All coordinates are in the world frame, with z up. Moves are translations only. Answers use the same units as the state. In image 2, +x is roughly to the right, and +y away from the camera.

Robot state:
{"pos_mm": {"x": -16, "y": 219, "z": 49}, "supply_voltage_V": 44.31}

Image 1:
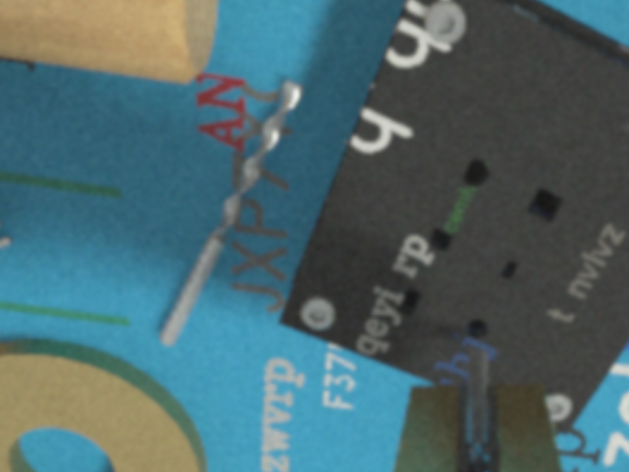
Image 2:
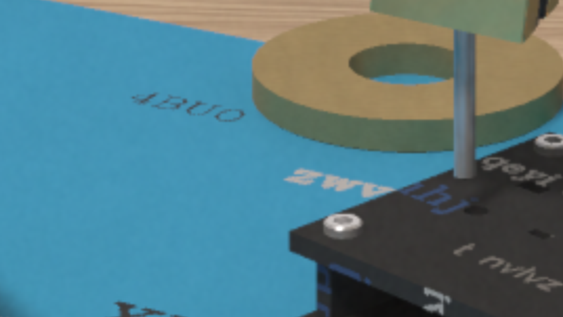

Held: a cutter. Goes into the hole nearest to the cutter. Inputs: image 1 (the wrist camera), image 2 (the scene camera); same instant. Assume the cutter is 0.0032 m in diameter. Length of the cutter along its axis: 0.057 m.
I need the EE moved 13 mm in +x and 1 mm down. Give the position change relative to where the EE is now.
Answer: {"x": 13, "y": 0, "z": -1}
